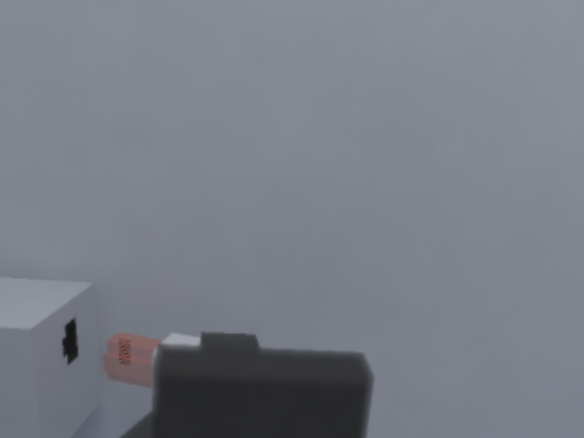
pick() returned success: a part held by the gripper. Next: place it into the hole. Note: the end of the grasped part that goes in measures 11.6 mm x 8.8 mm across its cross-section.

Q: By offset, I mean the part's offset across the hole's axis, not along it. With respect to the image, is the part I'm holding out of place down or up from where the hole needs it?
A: down
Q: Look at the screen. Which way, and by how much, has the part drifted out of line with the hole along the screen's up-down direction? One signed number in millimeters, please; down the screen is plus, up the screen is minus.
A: +2.9 mm
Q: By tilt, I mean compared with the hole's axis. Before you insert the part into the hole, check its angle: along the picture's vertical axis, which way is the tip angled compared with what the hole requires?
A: Up
